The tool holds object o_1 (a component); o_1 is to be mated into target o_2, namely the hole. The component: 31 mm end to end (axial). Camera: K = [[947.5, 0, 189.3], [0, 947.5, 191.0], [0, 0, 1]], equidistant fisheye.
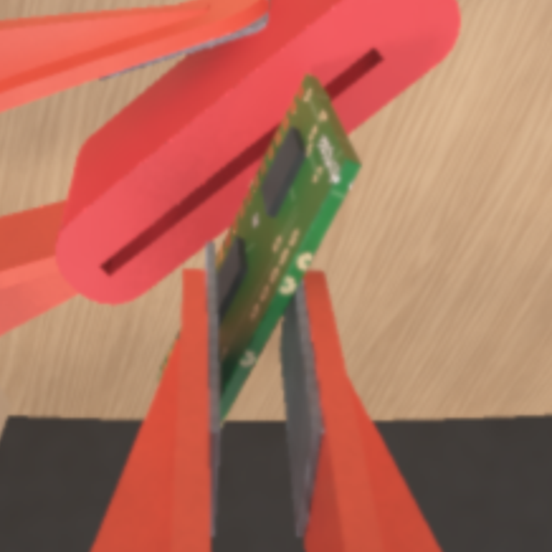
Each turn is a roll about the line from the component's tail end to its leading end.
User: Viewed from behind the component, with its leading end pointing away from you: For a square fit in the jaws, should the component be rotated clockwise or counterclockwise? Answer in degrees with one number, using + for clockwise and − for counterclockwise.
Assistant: -23
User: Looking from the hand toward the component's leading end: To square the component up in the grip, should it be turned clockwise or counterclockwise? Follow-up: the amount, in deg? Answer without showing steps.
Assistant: Counterclockwise, 23°
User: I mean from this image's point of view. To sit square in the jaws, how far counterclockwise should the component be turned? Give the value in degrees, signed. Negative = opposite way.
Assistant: 23
